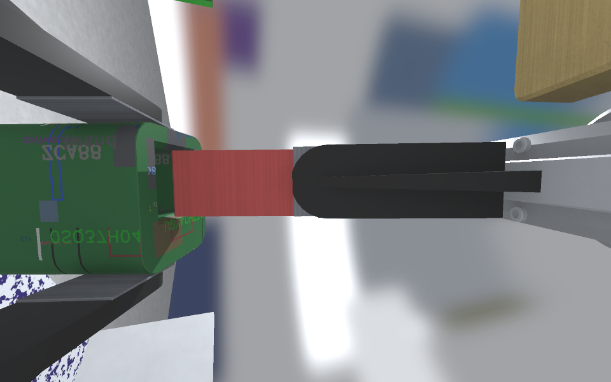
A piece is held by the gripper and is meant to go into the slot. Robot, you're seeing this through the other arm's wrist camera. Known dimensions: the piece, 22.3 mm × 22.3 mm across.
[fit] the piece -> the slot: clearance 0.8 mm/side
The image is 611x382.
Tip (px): (188, 182)
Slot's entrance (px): (178, 182)
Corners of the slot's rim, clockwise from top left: (158, 147), (192, 153), (194, 208), (161, 218)
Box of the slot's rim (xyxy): [158, 147, 194, 218]
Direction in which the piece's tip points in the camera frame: [-1.00, 0.01, 0.01]
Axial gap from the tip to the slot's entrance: 4 mm
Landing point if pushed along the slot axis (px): (178, 182)
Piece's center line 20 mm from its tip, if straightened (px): (240, 182)
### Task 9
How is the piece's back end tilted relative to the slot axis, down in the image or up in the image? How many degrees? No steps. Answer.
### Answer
0 degrees
